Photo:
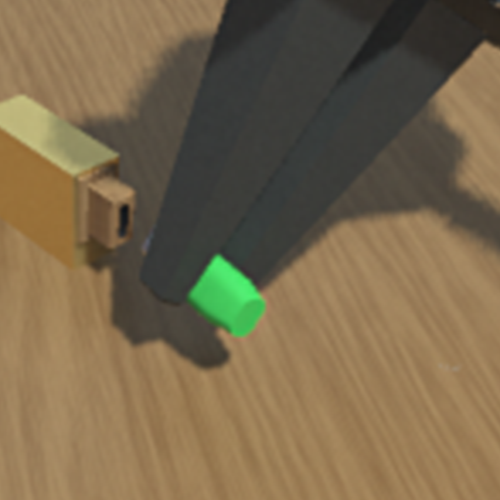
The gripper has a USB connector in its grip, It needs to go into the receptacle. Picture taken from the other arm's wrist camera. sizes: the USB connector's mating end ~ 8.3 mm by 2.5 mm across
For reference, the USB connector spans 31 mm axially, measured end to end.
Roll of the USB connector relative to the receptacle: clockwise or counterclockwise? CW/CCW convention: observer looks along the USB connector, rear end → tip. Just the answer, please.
Clockwise
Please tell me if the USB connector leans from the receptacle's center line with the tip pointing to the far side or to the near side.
Far side
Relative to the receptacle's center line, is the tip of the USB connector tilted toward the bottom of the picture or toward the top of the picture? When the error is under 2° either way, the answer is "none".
Up
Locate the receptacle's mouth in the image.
[123, 221]
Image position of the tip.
[152, 235]
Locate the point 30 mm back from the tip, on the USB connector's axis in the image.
[244, 314]
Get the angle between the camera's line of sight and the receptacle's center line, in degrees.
53°
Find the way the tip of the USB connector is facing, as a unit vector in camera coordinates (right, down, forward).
[-0.53, -0.54, 0.65]
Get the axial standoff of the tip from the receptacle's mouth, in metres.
0.0090 m
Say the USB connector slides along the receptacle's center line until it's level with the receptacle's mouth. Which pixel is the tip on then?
[123, 216]
